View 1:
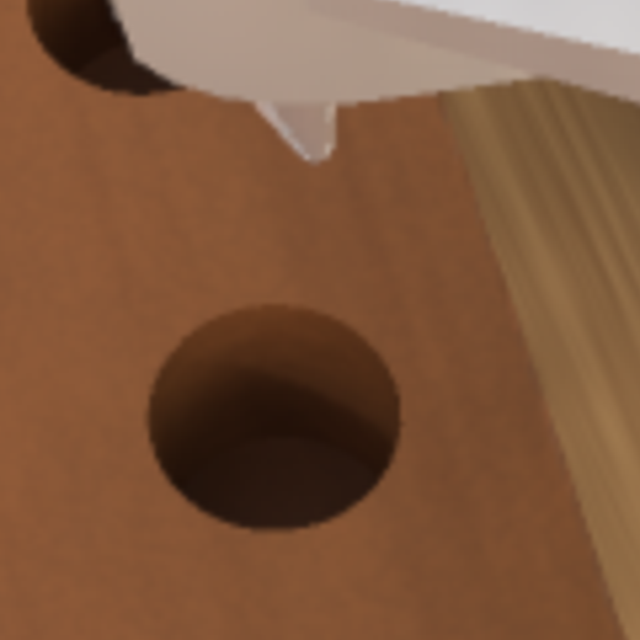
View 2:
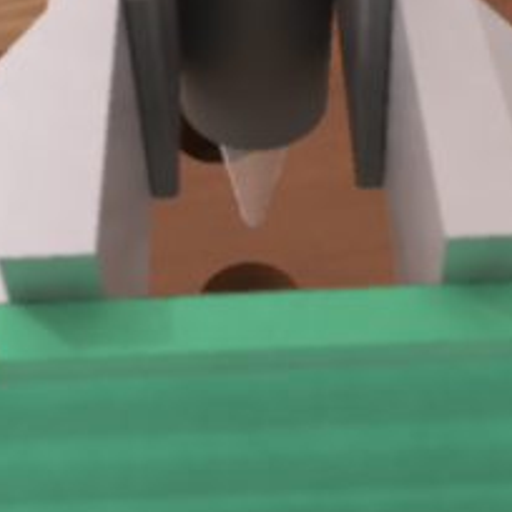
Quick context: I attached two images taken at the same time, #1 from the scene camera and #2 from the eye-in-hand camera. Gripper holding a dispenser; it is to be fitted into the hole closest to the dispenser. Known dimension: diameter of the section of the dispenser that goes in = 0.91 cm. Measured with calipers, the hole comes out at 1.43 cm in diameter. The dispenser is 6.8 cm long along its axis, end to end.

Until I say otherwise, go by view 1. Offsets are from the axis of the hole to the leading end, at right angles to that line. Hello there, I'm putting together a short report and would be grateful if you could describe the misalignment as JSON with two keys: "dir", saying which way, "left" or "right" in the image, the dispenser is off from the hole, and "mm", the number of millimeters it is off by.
{"dir": "right", "mm": 3.2}
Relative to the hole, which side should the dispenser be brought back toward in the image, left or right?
Left
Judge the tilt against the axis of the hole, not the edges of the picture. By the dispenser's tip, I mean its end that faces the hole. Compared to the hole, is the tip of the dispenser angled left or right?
Right.
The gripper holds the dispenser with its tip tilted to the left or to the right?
The tip is tilted to the right.
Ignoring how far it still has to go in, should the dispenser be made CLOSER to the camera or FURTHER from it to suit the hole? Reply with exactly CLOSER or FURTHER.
CLOSER
